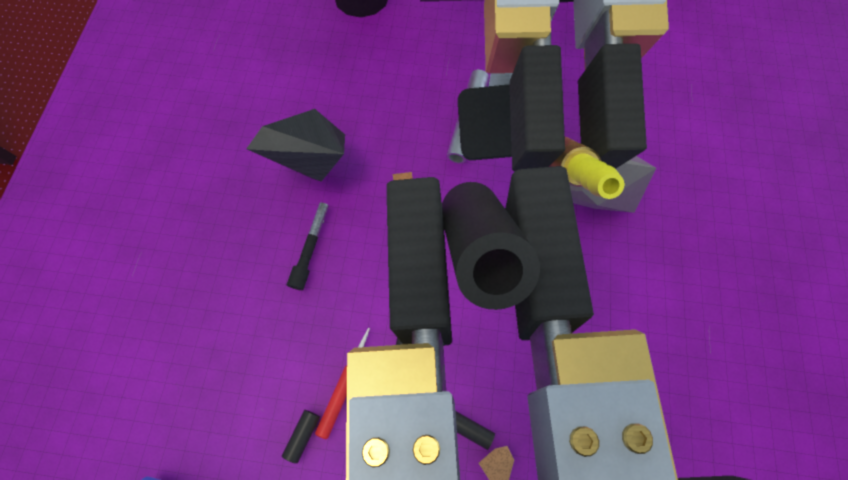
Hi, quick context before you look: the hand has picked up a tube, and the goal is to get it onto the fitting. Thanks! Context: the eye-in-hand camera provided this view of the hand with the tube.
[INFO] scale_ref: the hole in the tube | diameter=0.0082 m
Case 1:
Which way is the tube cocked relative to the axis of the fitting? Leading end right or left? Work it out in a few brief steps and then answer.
Leading end at (469, 210)
30 mm back along its center line: (491, 258)
If it were straight, that would be at (484, 258)
The difference has a component of 7.4 px right
At about 5.72 px/mm, that's 7.4 / 5.72 = 1.3 mm
Its back end leans asin(1.3 / 30) = 2° that way, so its leading end points left
Answer: Left
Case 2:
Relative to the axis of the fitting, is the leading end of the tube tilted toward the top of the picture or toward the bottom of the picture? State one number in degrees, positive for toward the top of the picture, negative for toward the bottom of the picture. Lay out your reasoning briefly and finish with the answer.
Leading end at (469, 210)
30 mm back along its center line: (491, 258)
If it were straight, that would be at (484, 258)
The difference has a component of 0.2 px toward the top of the picture
At about 5.29 px/mm, that's 0.2 / 5.29 = 0.0 mm
Its back end leans asin(0.0 / 30) = 0° that way
Answer: 0
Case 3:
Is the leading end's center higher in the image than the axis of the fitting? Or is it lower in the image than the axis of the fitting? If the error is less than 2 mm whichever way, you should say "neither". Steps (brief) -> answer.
Leading end at (469, 210), fitting at (611, 186)
Gap along the axis ≈ 0.9 mm
Pushed straight on, it lands at (469, 209)
Its miss has a component of 23.3 px toward the bottom of the picture
Scale that way ≈ 4.14 px/mm
Offset = 23.3 / 4.14 = 5.6 mm
Answer: Lower
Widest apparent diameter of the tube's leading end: 59 px
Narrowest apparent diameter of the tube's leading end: 55 px
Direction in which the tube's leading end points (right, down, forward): [-0.04, -0.34, 0.94]
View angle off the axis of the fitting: 25°
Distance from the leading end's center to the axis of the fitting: 33.3 mm
